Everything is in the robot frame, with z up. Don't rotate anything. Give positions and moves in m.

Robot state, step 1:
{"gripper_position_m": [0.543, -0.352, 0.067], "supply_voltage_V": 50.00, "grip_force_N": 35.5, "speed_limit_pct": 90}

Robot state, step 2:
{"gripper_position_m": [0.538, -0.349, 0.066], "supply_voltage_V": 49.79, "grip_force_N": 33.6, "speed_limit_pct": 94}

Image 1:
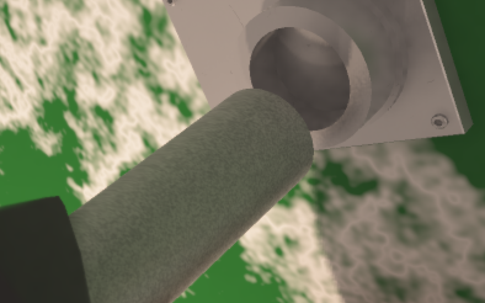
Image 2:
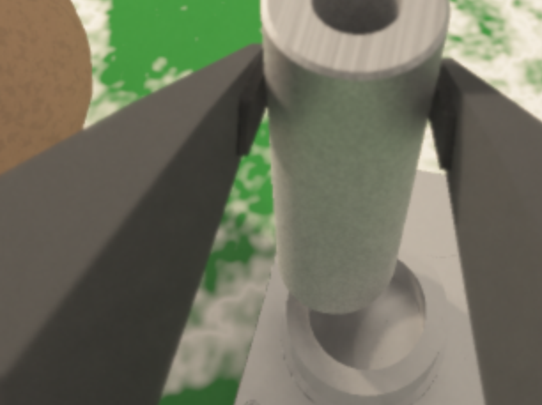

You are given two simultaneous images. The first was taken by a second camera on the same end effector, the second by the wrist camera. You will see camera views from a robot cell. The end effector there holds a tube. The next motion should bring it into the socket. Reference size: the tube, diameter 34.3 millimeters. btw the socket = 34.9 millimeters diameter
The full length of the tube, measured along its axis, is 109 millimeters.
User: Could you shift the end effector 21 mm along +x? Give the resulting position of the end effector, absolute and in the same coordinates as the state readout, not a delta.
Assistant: [0.559, -0.349, 0.066]

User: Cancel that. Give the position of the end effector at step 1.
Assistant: [0.543, -0.352, 0.067]

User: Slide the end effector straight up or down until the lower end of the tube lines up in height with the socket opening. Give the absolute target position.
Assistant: [0.538, -0.349, 0.051]
